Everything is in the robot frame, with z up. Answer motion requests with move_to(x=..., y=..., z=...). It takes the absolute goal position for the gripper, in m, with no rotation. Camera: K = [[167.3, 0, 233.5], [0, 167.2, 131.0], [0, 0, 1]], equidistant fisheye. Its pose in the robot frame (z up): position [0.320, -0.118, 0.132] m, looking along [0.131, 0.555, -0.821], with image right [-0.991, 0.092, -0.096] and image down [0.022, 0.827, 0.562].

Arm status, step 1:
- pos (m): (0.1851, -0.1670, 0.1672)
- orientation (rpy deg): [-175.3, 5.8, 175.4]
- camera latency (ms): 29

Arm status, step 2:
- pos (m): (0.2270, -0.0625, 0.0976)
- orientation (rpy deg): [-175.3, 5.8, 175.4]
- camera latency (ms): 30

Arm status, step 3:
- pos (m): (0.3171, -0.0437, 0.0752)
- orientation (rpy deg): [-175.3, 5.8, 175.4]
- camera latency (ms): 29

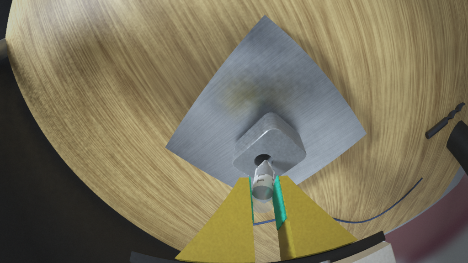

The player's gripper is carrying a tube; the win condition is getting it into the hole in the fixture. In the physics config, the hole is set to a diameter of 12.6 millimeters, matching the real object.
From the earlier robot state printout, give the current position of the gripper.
(0.3171, -0.0437, 0.0752)

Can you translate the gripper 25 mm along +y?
move_to(x=0.3171, y=-0.0187, z=0.0752)

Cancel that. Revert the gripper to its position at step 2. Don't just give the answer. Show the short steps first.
Now at (0.3171, -0.0437, 0.0752)
Move by (-0.0901, -0.0188, 0.0224)
x: 0.3171 - 0.0901 = 0.2270
y: -0.0437 - 0.0188 = -0.0625
z: 0.0752 + 0.0224 = 0.0976
Answer: move_to(x=0.2270, y=-0.0625, z=0.0976)

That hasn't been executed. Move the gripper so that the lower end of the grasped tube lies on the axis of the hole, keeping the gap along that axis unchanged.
move_to(x=0.3186, y=-0.0427, z=0.0752)
